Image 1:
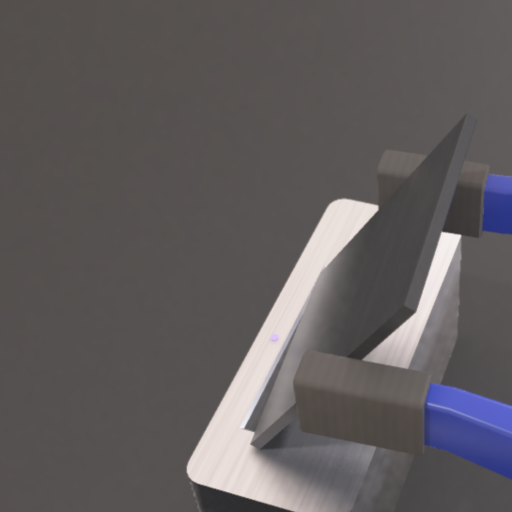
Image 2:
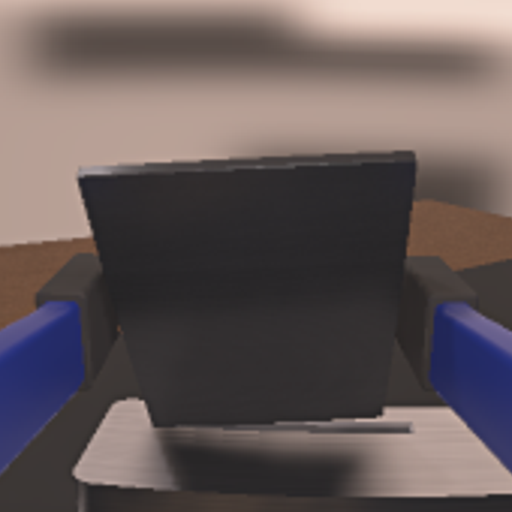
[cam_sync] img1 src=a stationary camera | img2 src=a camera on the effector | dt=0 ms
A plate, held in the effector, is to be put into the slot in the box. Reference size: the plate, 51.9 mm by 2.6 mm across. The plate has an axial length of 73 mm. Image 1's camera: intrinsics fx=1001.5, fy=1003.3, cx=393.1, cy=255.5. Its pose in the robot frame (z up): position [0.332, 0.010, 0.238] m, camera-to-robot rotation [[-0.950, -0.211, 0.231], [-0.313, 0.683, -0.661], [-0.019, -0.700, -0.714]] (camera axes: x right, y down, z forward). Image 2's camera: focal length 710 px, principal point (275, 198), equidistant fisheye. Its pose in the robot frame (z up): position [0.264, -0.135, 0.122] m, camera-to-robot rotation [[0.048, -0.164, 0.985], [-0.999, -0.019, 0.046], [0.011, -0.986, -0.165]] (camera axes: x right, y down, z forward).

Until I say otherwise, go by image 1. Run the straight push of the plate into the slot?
No. Swing the plate's tail end 27 degrees left and 17 degrees farther from the camera, pivoting on its lower end. Roll it 4 degrees clockwise, as seen from its tail end. Move the plate 1.6 mm right and 5.8 mm farther from the camera. Then guide it straight in.
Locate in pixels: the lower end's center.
(291, 356)
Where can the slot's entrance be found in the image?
(295, 343)
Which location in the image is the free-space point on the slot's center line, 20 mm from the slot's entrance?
(288, 289)
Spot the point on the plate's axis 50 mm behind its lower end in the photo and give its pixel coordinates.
(387, 260)
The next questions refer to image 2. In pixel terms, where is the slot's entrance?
(293, 426)
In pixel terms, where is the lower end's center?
(267, 419)
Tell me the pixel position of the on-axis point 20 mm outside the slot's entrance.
(294, 345)
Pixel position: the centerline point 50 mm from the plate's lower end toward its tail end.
(254, 268)
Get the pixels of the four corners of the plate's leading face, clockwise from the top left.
(153, 418), (381, 408), (382, 417), (152, 427)
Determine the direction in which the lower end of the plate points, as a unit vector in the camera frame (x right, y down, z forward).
[0.04, 0.75, 0.66]
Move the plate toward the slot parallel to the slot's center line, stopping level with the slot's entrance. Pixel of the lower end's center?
(267, 428)
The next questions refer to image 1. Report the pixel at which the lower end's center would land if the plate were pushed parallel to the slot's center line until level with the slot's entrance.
(291, 362)
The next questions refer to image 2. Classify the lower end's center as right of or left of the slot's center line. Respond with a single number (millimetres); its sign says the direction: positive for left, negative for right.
5.9
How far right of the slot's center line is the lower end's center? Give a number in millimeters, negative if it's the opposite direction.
-5.9
